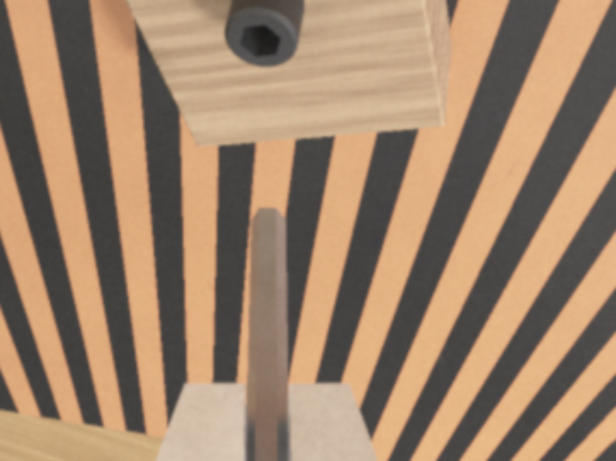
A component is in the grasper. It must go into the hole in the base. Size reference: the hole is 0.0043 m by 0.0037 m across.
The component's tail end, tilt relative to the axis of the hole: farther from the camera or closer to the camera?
closer
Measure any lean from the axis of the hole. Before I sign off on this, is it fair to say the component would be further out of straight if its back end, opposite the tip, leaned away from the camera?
No
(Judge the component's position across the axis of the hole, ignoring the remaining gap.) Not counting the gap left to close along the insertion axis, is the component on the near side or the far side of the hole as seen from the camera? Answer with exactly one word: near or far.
far
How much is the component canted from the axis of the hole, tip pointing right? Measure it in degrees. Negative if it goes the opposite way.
-6
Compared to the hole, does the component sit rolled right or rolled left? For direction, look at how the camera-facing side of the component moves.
right
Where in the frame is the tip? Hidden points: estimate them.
(268, 218)
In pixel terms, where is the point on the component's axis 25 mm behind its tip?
(267, 399)
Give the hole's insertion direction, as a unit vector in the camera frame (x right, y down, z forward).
[0.15, -0.88, 0.45]
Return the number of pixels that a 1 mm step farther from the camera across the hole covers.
8.0
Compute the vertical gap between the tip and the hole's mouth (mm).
11.7 mm
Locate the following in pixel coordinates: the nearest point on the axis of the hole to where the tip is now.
(240, 132)
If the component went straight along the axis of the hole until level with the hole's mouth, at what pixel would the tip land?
(284, 132)
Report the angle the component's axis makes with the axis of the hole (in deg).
18°
